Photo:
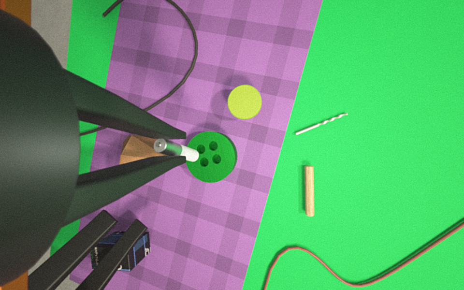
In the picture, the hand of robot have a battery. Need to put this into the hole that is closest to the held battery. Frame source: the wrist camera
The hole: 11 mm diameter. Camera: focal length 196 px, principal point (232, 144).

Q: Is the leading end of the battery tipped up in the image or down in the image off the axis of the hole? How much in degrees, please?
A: 17 deg down
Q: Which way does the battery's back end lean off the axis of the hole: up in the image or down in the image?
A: up
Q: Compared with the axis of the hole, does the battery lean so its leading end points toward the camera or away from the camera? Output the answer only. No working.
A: toward
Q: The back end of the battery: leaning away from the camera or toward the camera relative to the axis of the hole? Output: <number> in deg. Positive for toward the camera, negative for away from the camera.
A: -6
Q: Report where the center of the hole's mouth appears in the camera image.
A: (213, 146)
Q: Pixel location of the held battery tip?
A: (193, 155)
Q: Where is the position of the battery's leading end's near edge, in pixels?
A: (198, 154)
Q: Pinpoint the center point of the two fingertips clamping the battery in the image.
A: (174, 147)
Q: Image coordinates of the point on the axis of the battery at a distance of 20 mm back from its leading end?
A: (180, 151)
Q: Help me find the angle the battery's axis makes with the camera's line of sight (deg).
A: 33
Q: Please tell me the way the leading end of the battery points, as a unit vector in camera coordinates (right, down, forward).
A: [0.34, 0.21, 0.91]
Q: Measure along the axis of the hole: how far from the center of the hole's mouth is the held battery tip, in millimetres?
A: Hard to tell at this size: probably 57 to 82 mm. A closer look would settle it.
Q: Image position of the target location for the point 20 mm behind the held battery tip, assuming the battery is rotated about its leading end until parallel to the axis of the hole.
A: (183, 158)
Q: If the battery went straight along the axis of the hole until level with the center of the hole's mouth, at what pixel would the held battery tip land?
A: (214, 150)
